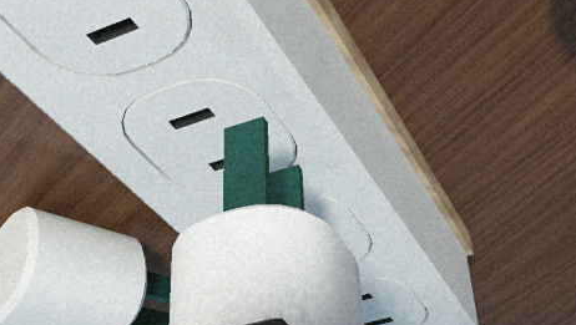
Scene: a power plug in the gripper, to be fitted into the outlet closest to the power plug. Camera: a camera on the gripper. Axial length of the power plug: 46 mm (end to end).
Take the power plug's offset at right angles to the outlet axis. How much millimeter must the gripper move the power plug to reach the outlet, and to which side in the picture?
8.1 mm to the left

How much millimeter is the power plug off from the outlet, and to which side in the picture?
8.1 mm to the right

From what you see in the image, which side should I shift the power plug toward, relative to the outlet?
The left

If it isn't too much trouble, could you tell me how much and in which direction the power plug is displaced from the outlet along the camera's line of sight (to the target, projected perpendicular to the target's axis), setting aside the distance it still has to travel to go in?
8.8 mm toward the camera

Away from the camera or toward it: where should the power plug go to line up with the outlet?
Away from it
